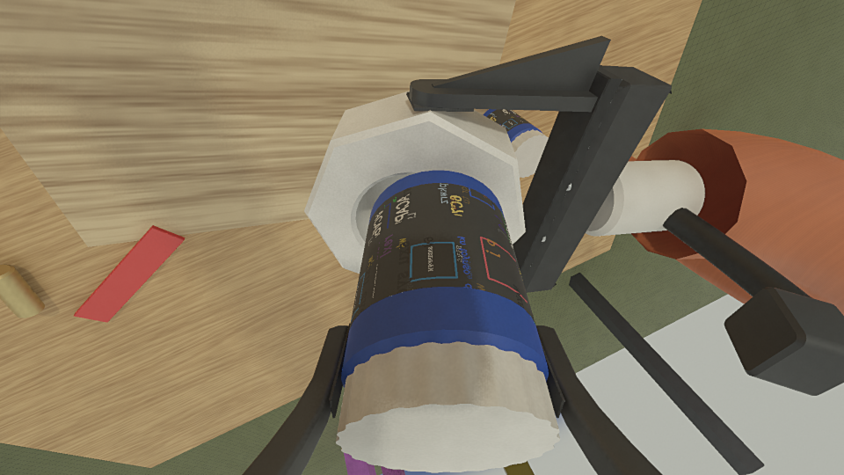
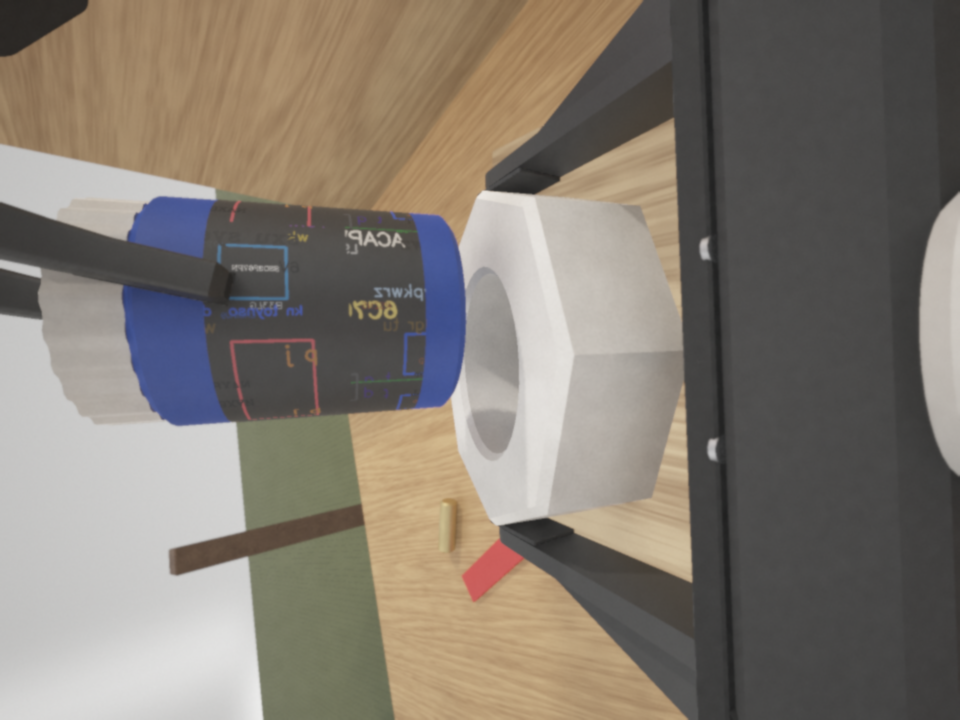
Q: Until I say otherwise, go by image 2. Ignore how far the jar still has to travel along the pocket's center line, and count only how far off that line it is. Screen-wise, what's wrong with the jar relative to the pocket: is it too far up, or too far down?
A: It's too far up on the screen.
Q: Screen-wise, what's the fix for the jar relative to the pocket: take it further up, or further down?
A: Take it further down on the screen.
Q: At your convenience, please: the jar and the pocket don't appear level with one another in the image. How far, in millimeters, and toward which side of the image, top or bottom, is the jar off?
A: Toward the top, 15 mm
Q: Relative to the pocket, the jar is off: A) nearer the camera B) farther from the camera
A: A
